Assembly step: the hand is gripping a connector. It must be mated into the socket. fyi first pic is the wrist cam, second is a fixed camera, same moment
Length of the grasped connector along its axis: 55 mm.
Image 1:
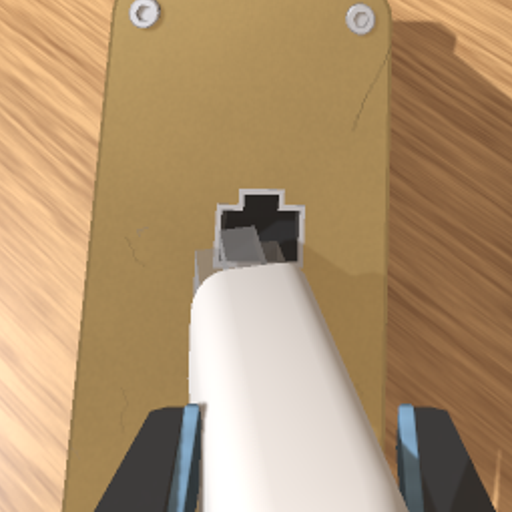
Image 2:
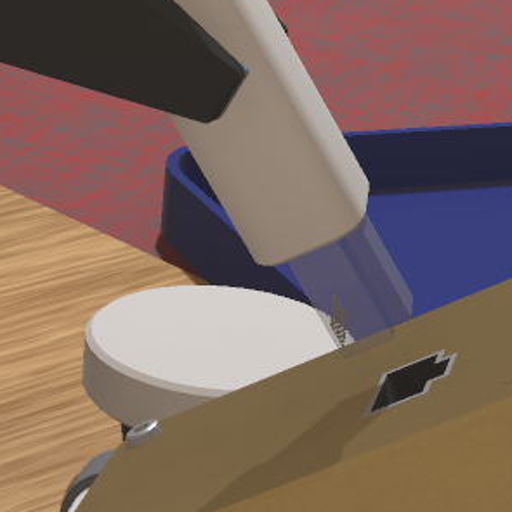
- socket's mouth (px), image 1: (259, 235)
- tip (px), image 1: (235, 270)
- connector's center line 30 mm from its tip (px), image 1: (272, 422)
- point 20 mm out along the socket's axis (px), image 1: (254, 312)
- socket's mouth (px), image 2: (404, 383)
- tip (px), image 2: (372, 325)
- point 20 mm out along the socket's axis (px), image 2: (329, 238)
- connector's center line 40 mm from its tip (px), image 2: (213, 50)
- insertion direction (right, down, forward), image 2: [0.46, 0.86, 0.21]
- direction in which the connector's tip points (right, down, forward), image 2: [0.47, 0.80, 0.38]
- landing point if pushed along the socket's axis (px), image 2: (399, 377)
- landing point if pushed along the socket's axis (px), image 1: (239, 245)

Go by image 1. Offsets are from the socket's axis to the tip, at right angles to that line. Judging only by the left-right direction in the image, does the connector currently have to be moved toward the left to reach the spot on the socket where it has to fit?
No

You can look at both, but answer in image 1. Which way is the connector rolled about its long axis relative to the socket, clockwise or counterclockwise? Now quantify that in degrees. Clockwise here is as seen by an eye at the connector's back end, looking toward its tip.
counterclockwise, 2.2°

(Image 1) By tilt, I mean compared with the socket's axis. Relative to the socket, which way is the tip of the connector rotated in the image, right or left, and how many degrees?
Left, 10.5 degrees

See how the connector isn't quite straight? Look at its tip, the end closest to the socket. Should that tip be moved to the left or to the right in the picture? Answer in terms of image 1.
Right

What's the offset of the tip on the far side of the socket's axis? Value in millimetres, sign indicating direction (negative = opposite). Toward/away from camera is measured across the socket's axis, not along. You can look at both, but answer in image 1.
1.5

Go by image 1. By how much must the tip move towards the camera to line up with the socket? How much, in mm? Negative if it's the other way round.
1.5

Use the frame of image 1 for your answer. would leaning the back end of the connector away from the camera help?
yes

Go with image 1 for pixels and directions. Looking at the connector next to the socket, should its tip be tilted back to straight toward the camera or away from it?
Its tip should be tilted back toward the camera.
